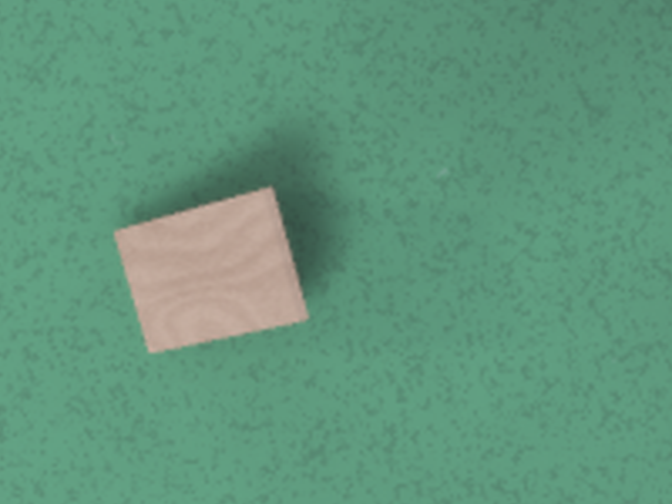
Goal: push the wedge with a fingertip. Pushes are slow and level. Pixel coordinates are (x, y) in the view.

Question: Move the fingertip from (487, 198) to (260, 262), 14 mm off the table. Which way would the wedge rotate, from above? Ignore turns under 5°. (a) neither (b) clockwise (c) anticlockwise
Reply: a
